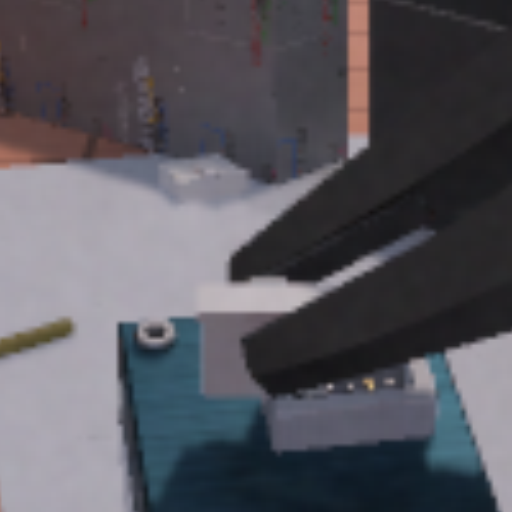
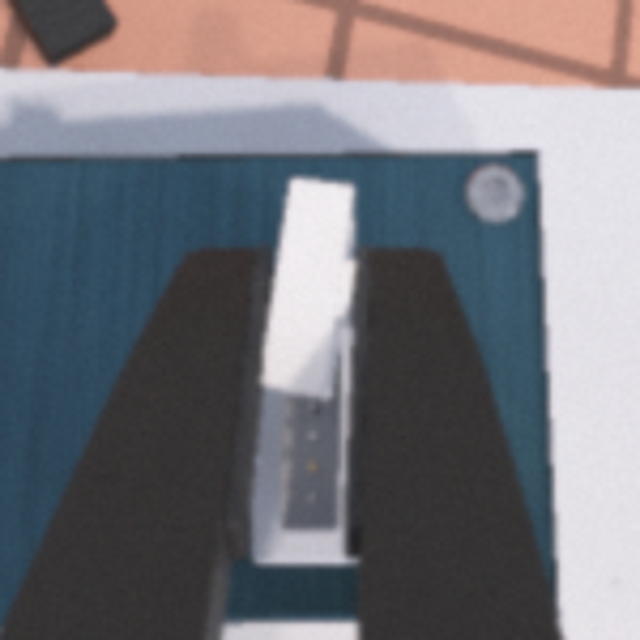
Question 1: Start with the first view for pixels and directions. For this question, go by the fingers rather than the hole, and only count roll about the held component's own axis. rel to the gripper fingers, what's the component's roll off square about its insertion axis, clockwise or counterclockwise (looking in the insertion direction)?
clockwise
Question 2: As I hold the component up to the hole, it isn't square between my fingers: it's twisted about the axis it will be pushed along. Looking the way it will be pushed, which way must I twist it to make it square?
Counterclockwise
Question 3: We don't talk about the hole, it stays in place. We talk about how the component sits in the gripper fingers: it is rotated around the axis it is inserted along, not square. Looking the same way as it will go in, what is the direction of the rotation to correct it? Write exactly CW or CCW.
CCW
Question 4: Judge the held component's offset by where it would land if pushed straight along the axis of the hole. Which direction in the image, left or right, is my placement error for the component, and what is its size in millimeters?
Left, 12.6 mm
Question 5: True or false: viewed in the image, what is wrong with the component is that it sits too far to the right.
False
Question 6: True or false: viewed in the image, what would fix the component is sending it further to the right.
True
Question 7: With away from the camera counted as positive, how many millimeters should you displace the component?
2.3 mm
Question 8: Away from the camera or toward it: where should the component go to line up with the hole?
Away from it
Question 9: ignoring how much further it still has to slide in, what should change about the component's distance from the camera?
make it farther
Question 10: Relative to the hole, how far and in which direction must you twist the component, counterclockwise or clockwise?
Twist it 8° counterclockwise.
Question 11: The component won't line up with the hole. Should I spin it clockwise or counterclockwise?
Spin it 8° counterclockwise.
